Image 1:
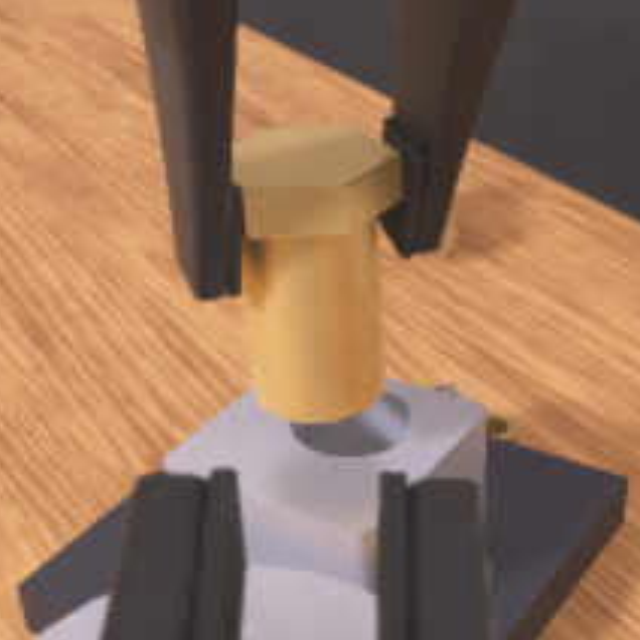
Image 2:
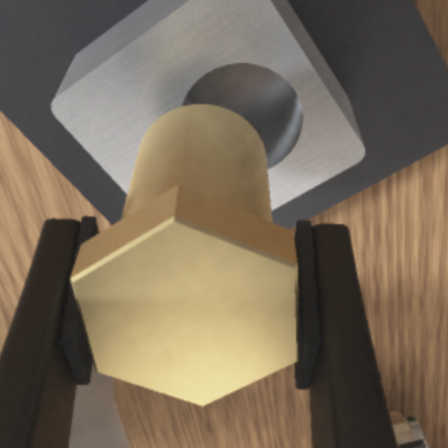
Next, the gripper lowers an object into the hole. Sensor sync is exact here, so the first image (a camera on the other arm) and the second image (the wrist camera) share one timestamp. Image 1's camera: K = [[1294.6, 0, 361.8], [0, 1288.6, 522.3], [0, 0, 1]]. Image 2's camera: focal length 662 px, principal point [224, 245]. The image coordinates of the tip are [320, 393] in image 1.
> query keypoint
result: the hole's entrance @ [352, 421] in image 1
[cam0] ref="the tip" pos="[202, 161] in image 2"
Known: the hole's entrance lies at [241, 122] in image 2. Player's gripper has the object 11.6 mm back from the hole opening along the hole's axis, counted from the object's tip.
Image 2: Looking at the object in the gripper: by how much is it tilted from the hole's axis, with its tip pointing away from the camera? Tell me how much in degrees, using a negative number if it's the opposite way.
+2.1

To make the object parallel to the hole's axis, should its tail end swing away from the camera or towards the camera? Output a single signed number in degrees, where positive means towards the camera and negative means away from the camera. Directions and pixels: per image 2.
-2.1

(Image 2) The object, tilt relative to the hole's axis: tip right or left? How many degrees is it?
0.0 degrees

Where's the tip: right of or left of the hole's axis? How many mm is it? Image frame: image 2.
8 mm left

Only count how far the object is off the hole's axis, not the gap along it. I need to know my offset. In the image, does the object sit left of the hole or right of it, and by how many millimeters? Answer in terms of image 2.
Left of it, 8 mm

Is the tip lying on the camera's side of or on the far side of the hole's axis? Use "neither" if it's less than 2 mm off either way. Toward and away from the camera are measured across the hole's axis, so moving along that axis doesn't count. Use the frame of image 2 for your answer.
far side
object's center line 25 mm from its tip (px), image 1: [311, 285]
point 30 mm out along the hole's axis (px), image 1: [346, 299]
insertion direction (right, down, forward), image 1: [0.04, 0.79, 0.61]
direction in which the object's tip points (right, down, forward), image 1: [0.05, 0.81, 0.58]
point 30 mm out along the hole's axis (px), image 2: [242, 194]
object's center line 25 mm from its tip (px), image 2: [197, 225]
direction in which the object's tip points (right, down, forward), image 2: [0.01, -0.57, 0.82]
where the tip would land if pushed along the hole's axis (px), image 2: [204, 136]
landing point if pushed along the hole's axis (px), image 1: [323, 438]
